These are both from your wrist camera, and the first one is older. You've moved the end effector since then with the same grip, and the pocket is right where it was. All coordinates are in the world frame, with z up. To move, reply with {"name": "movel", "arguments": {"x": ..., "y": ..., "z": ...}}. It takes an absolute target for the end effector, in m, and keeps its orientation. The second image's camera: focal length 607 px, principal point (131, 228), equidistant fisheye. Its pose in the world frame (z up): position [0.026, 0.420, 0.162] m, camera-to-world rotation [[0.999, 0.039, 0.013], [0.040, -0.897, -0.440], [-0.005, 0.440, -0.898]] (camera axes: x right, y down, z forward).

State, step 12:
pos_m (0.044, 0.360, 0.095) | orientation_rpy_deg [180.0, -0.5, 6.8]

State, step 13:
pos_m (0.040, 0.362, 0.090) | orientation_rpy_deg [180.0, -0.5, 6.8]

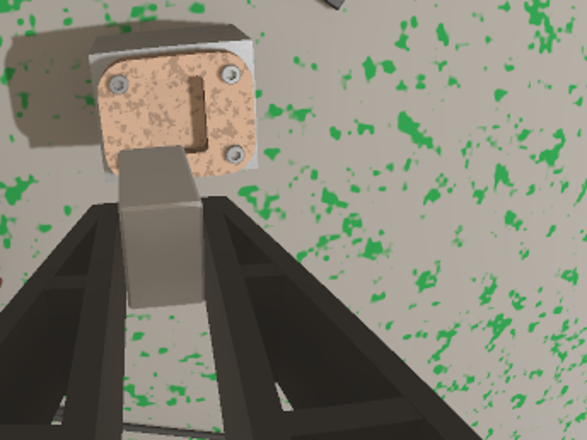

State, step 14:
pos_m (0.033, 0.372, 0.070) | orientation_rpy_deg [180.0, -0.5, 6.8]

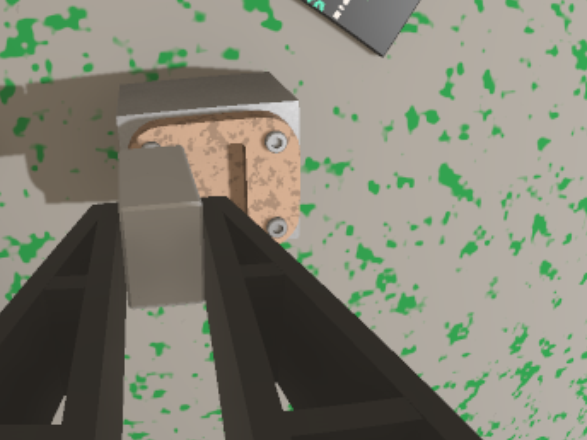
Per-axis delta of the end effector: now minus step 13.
(-0.007, 0.010, -0.020)
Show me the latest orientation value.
[180.0, -0.5, 6.8]
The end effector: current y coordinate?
0.372
